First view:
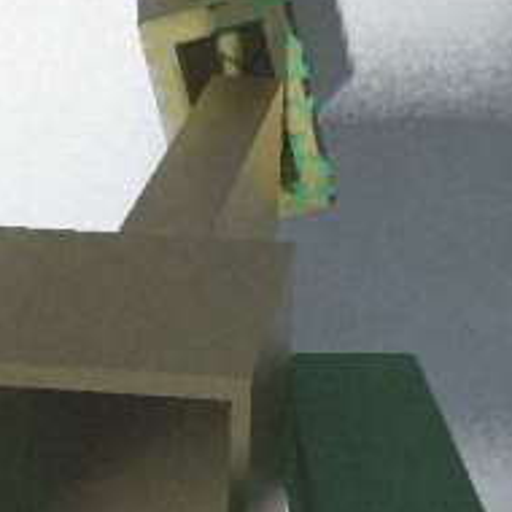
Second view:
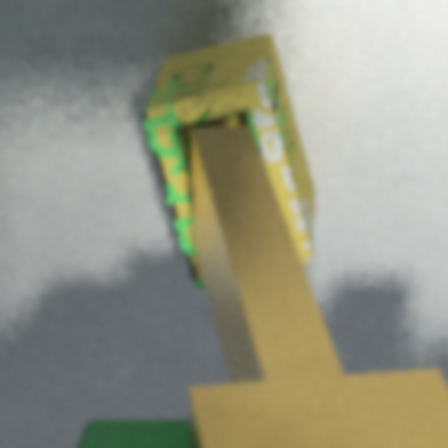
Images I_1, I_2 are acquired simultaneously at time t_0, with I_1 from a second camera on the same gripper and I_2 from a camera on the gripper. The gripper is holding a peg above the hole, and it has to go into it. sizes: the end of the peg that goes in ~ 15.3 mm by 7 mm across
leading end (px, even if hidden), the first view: (246, 149)
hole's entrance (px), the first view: (238, 115)
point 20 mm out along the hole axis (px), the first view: (250, 182)
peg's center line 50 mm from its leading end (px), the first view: (178, 295)
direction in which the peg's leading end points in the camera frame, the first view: [0.15, -0.32, 0.94]
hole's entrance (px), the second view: (228, 188)
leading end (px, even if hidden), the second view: (221, 184)
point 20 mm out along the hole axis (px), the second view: (219, 240)
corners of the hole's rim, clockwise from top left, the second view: (172, 130), (245, 112), (283, 244), (212, 262)
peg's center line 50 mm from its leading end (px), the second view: (281, 377)
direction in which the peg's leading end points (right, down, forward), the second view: [-0.19, -0.48, 0.85]
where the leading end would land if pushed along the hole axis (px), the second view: (223, 172)
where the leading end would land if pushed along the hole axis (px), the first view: (244, 134)
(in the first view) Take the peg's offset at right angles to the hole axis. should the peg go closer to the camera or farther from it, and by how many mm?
closer to the camera, 2.1 mm
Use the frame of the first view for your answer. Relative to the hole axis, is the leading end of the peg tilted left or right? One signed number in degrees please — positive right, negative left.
8.6
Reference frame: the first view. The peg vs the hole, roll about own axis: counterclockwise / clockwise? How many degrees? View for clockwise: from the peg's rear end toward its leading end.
clockwise, 14.5°
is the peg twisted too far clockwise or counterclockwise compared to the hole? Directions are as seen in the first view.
clockwise
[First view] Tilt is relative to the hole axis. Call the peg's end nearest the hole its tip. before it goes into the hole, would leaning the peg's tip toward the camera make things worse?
no
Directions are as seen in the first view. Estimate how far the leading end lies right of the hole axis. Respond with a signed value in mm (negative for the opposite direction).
0.2
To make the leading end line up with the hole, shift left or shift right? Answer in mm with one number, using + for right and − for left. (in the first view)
-0.2
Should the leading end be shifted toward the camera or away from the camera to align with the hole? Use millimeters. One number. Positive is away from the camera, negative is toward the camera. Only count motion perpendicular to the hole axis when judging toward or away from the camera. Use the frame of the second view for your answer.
1.8
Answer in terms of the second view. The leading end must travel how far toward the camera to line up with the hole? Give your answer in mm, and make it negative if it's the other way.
-1.8
